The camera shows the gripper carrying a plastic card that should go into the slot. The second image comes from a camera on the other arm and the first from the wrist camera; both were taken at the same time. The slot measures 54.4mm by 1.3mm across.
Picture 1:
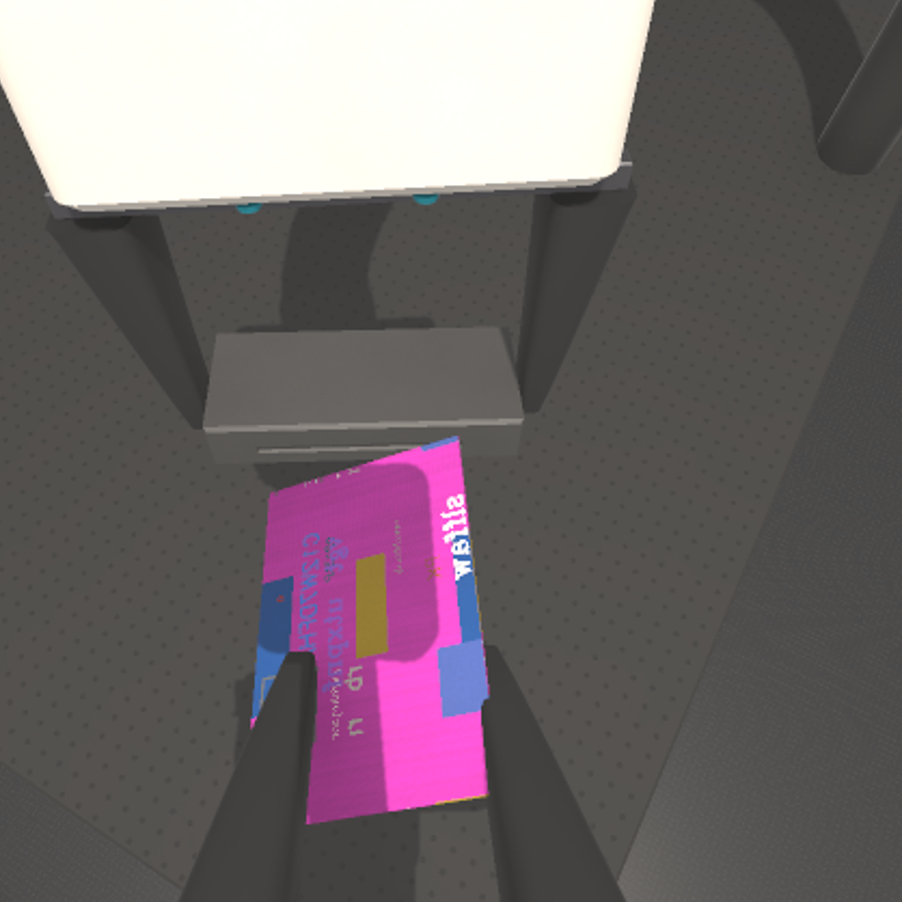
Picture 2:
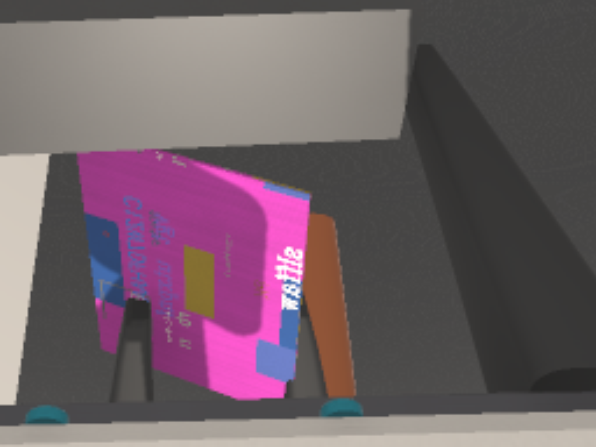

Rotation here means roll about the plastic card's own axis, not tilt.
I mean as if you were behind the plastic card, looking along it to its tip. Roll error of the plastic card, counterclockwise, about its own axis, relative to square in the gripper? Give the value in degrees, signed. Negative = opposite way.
23

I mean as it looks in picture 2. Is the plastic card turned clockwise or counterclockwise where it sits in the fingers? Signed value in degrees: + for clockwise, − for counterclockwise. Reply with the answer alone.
23
